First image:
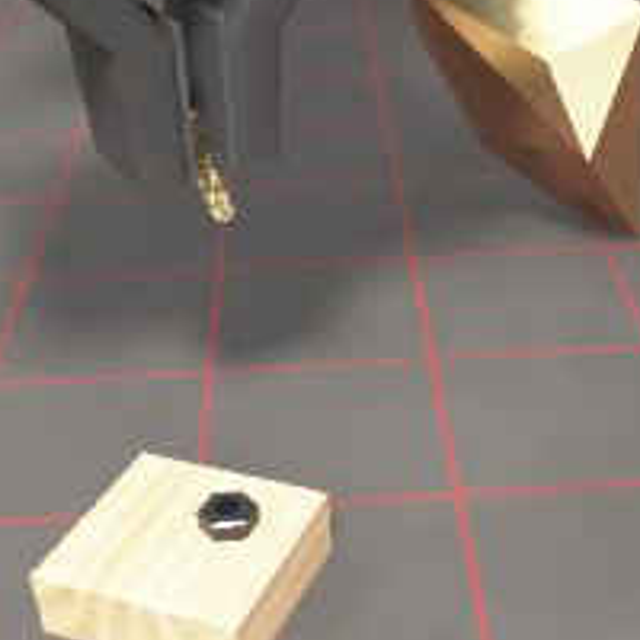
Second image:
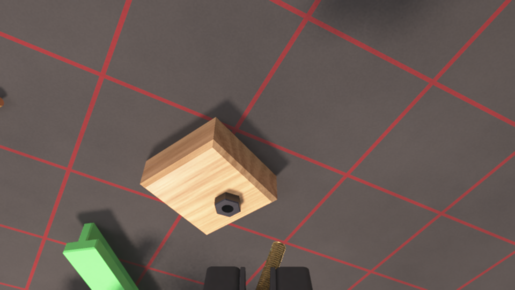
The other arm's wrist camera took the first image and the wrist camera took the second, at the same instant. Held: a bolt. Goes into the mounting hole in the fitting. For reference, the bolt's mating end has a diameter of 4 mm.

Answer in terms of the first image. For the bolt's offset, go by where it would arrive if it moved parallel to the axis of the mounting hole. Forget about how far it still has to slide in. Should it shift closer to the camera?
Yes
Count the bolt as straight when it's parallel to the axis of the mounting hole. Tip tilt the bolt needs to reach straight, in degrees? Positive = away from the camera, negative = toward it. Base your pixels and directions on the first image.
-10°
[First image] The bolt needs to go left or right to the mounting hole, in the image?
Left
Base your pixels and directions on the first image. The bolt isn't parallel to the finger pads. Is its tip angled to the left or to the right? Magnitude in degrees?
19° right
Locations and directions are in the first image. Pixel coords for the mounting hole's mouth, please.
[227, 506]
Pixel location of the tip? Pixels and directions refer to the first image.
[224, 214]
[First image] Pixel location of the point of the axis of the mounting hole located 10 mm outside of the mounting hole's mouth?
[221, 460]
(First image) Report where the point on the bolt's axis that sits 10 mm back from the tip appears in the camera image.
[202, 169]
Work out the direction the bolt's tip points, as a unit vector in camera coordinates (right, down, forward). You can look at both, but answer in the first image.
[0.29, 0.64, 0.71]
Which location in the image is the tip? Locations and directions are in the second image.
[279, 245]
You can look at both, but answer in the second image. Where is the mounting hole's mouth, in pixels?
[227, 208]
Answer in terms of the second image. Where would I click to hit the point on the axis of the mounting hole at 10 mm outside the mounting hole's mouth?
[226, 229]
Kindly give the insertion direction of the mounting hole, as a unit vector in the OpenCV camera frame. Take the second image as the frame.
[0.01, -0.65, 0.76]
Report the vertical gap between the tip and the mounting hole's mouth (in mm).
39.1
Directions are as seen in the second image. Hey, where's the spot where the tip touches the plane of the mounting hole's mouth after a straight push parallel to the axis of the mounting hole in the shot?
[275, 152]
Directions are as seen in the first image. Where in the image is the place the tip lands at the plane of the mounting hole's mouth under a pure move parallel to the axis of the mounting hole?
[244, 398]
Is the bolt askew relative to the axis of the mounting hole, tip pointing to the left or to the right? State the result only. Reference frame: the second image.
right
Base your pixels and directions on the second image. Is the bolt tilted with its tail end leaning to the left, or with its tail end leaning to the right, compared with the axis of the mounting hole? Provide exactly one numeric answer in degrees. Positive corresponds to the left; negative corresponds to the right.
19
